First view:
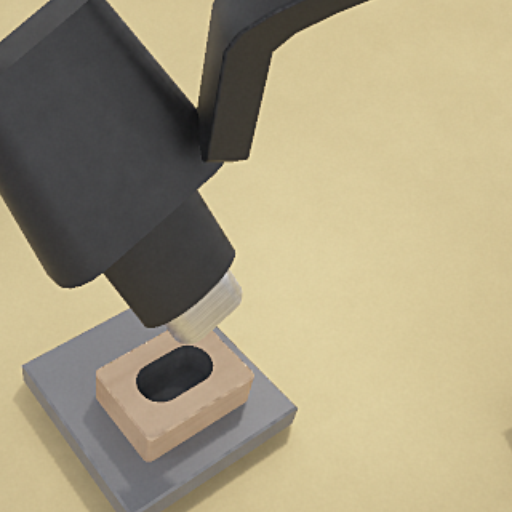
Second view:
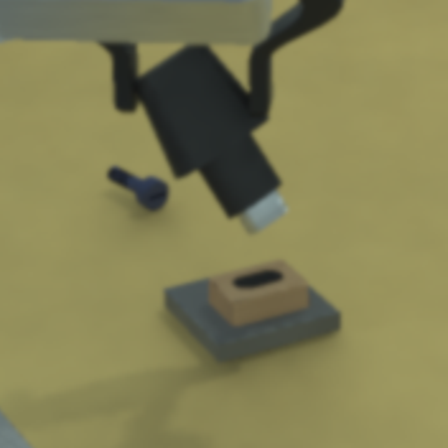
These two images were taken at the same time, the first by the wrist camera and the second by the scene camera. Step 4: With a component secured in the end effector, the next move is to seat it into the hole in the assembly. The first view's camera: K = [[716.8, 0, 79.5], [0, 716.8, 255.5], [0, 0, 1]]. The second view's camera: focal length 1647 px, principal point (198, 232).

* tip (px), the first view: (208, 315)
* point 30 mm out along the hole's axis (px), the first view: (189, 268)
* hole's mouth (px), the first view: (174, 372)
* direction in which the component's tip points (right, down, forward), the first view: [0.53, 0.66, 0.53]
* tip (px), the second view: (268, 222)
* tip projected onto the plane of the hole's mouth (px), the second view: (270, 282)
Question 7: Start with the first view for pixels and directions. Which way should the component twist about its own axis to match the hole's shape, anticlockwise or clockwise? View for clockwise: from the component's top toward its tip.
anticlockwise
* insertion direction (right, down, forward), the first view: [0.02, 0.68, 0.73]
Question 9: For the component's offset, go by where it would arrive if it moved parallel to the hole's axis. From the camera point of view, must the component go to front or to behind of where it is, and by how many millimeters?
To behind, 1.0 mm
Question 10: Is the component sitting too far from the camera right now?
No
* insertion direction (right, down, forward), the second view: [0.04, 0.90, 0.44]
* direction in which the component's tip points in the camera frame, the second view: [0.53, 0.83, 0.19]
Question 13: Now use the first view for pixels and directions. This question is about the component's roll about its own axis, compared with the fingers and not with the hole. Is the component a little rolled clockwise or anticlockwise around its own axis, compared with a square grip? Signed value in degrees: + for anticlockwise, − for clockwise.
28
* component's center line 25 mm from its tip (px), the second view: (224, 151)
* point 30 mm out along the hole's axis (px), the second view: (255, 188)
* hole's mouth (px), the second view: (258, 279)
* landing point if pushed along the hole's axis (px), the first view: (196, 381)
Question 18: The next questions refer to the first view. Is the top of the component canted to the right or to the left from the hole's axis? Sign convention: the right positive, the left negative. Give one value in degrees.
-32
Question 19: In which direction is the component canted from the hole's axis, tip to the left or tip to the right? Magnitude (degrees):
32° right
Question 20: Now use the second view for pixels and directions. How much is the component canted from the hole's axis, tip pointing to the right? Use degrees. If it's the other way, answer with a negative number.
30
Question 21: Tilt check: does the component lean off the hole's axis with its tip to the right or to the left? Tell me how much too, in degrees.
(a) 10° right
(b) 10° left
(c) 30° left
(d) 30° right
d
